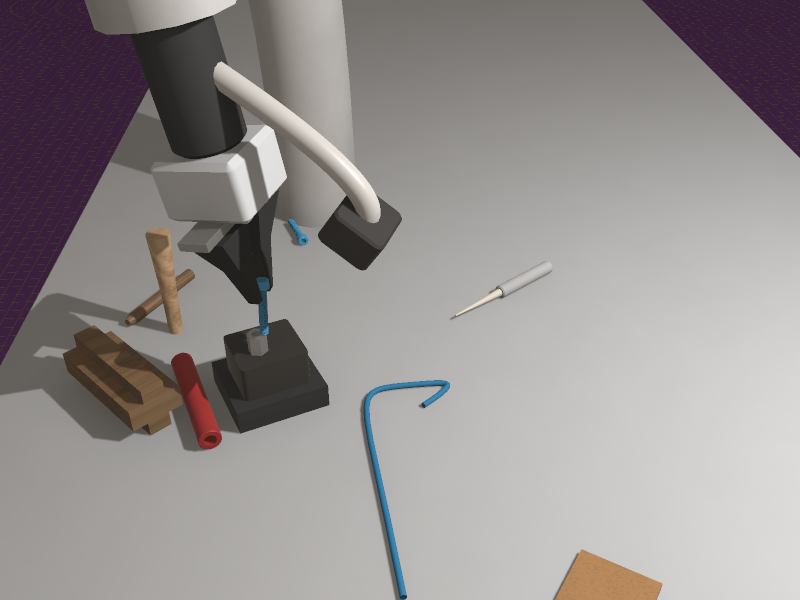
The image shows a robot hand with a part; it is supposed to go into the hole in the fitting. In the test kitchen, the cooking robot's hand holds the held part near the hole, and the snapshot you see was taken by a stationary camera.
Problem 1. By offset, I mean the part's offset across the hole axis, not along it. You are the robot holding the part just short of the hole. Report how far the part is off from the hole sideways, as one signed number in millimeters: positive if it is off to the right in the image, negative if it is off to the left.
+5.0 mm
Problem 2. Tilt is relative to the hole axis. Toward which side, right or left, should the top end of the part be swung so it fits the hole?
left
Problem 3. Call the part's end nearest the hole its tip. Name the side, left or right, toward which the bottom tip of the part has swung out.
left
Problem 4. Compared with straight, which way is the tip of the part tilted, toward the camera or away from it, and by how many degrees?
Toward the camera, 5°
